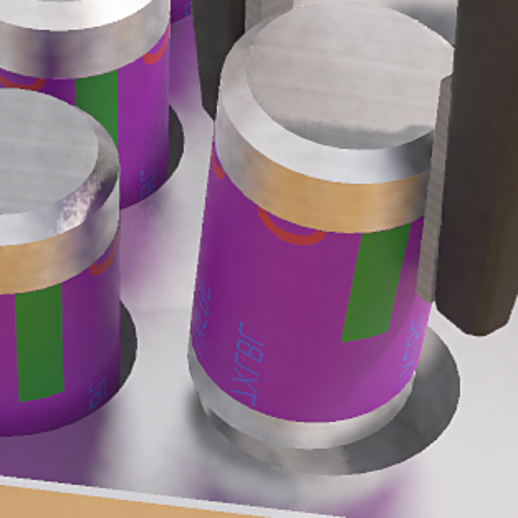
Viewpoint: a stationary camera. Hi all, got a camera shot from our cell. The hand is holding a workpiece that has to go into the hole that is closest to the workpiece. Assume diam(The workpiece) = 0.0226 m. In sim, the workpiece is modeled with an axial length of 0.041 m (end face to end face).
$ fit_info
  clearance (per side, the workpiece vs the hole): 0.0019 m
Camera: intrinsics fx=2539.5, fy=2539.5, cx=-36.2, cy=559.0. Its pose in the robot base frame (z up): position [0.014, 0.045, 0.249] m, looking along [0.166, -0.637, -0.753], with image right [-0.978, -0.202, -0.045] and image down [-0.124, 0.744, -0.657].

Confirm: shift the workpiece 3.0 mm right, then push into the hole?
Not yet. Swing the workpiece's tail end 4° left and 5° away from the camera, pivoting on its leading end. Then make that move, and slide it straight in.
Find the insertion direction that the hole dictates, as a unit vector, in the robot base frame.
[0.00, 0.00, -1.00]
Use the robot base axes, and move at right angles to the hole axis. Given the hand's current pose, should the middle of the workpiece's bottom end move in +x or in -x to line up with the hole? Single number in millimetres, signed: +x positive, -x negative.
-2.9
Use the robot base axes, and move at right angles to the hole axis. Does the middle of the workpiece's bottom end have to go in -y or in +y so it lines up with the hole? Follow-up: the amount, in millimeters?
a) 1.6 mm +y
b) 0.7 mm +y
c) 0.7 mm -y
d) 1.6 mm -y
c
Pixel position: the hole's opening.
[327, 379]
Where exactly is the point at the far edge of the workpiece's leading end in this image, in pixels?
[304, 303]
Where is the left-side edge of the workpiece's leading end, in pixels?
[206, 362]
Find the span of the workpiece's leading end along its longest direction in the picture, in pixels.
186 px
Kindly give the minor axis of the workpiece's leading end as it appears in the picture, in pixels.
140 px
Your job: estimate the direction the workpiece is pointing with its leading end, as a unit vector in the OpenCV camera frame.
[-0.01, 0.58, 0.81]
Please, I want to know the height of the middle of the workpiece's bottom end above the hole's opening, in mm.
1.2 mm
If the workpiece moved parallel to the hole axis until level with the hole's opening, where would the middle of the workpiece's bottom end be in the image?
[297, 380]
